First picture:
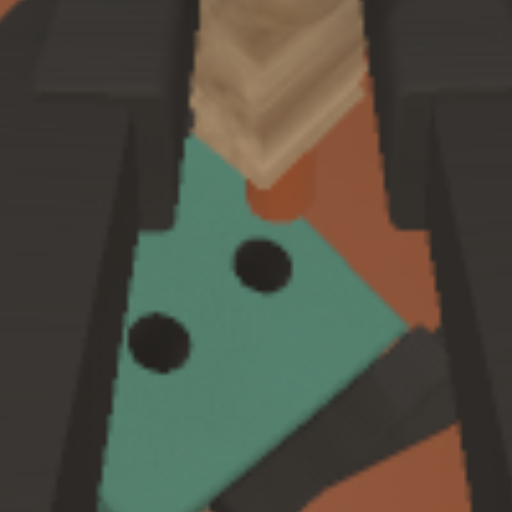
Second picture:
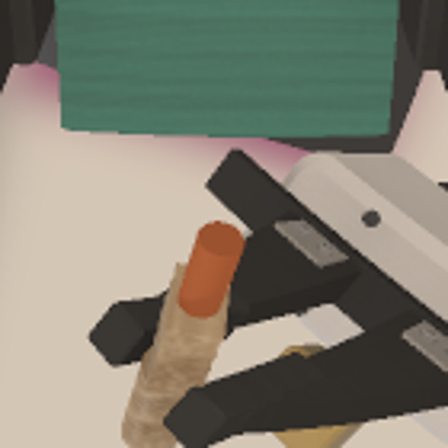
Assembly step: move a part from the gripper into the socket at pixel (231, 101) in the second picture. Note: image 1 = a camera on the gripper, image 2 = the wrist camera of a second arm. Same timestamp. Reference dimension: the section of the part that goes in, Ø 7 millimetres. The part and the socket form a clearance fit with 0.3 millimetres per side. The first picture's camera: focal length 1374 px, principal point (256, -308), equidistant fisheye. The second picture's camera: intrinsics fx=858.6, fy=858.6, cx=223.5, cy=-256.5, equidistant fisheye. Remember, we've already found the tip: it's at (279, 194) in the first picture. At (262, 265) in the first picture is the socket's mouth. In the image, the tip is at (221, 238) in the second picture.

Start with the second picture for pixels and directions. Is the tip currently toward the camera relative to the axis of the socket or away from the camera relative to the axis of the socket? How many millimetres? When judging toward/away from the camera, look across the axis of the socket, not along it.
away, 8.4 mm

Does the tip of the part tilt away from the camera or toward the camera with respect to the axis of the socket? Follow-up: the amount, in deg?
toward, 14°

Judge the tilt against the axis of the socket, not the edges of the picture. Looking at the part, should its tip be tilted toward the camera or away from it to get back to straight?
away

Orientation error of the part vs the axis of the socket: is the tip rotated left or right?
right
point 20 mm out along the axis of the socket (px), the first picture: (317, 192)
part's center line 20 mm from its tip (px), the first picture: (278, 96)
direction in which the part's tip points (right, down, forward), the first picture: [0.02, 0.74, 0.68]
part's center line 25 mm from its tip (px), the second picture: (189, 326)
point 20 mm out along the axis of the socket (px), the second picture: (228, 231)
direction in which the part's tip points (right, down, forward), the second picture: [0.20, -0.93, -0.31]
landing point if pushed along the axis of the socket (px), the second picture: (223, 72)
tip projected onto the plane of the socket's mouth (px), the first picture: (207, 296)

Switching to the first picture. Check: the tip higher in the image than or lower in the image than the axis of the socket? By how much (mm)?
lower, 5.2 mm
